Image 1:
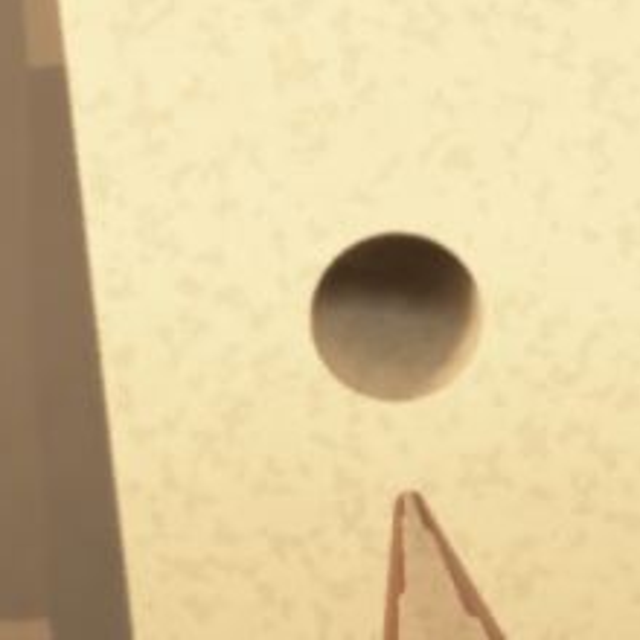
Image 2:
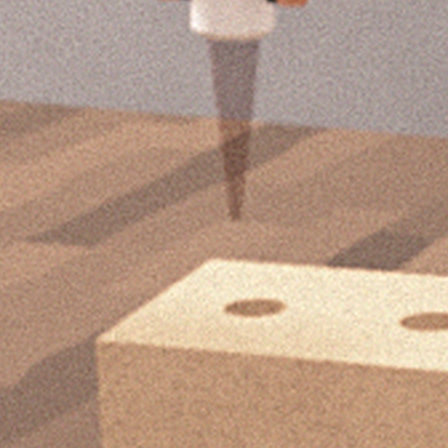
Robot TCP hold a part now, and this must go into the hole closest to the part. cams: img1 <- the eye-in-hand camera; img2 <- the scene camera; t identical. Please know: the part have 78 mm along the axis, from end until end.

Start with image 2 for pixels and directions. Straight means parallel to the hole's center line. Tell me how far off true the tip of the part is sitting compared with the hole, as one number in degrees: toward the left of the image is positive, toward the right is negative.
2°
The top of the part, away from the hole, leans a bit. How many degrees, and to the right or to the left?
2° to the right
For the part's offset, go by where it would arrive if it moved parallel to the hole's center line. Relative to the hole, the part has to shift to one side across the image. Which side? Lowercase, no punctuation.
right
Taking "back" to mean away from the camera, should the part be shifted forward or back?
back
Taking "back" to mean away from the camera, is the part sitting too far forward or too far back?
too far forward
